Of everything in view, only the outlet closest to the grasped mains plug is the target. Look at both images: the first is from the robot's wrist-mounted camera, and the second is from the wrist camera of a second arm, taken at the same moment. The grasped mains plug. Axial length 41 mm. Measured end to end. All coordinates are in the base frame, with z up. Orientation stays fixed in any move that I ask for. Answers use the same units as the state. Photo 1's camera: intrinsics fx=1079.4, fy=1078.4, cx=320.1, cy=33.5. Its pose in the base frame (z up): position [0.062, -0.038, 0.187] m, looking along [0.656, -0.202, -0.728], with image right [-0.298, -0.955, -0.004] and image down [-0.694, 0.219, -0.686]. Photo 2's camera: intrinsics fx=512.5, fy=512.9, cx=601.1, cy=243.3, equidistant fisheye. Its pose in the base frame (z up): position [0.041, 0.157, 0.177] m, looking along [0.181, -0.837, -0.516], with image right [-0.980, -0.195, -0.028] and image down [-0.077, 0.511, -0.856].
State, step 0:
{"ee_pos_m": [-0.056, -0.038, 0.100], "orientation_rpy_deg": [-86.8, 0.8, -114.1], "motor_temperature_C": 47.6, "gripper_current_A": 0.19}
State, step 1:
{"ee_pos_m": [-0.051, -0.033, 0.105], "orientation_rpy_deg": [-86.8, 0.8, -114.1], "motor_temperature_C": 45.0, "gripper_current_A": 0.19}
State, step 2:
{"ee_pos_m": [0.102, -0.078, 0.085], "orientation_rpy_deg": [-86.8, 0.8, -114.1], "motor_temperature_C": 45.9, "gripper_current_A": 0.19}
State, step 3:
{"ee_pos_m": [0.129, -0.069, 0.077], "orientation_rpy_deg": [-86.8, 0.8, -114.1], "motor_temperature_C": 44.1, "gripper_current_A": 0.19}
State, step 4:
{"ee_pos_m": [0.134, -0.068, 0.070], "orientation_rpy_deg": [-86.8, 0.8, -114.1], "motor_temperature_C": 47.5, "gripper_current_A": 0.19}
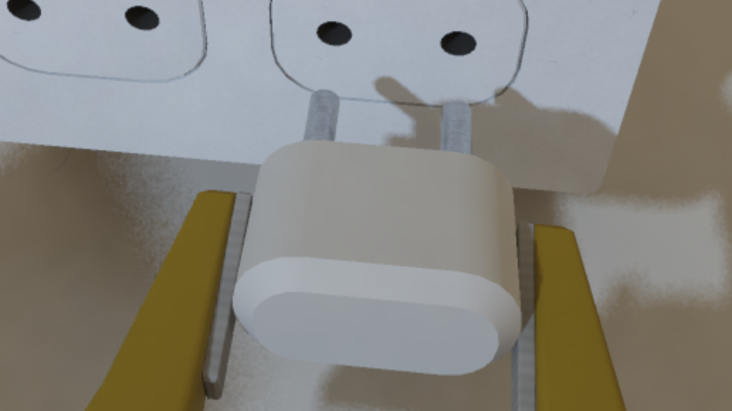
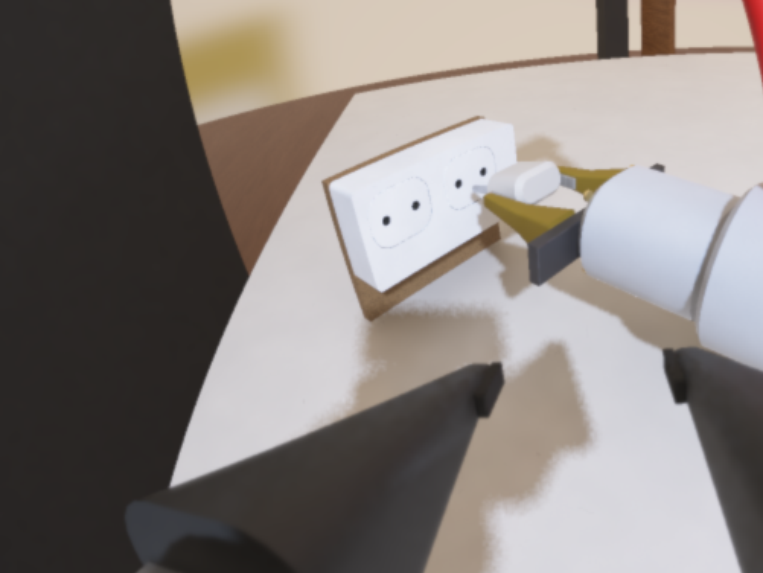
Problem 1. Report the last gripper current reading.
0.19 A
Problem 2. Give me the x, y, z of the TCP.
[0.134, -0.068, 0.070]
